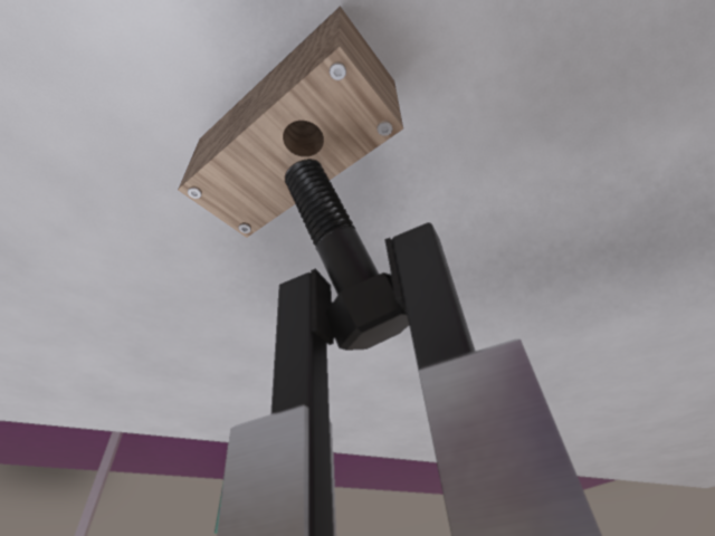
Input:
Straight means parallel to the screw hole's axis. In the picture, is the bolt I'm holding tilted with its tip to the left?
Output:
Yes

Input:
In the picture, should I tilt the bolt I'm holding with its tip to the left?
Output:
No

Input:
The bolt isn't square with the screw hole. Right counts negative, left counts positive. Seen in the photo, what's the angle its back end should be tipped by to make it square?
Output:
25°

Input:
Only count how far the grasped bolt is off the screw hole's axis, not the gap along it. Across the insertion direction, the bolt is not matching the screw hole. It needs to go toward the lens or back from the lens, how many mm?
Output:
Toward the lens, 3 mm.

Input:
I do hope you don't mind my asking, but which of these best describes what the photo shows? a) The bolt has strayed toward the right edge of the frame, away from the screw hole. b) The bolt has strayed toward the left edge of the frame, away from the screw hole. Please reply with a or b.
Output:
a

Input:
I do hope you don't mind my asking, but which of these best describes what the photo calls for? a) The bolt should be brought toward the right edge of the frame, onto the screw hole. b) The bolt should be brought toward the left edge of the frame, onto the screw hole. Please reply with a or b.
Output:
b

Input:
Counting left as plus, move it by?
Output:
1 mm

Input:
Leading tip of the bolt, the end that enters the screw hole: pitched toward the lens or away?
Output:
Toward the lens
